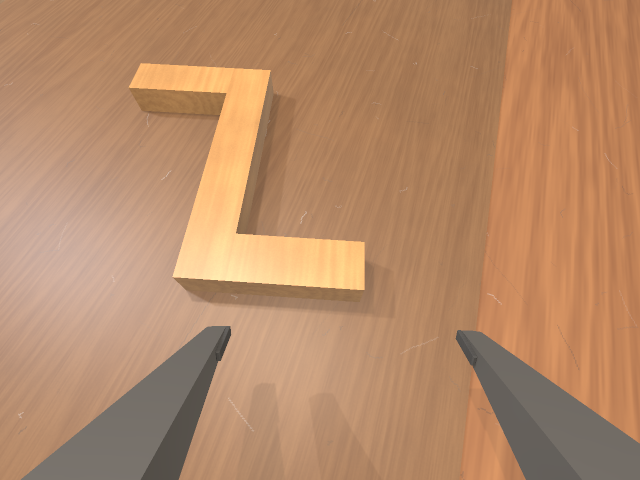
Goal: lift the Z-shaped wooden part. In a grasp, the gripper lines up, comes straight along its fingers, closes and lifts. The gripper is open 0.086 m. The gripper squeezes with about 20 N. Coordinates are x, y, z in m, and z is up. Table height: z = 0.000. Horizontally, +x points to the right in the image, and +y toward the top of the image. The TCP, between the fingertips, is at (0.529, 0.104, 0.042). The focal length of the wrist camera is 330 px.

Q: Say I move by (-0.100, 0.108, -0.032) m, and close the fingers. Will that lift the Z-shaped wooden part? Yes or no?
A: No

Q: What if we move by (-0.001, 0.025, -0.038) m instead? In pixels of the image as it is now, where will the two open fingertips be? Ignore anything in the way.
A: (251, 297) and (416, 300)

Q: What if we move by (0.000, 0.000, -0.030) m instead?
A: (245, 344) and (431, 348)
